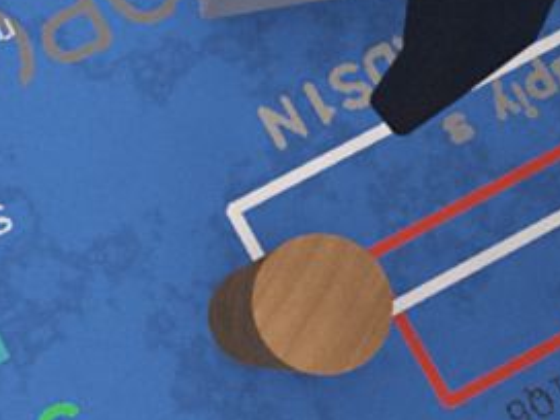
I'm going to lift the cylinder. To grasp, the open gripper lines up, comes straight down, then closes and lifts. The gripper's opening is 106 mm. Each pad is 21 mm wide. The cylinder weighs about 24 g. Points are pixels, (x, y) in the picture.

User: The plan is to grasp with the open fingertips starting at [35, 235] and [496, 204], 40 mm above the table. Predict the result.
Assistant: A finger catches its edge, and pushes it aside.
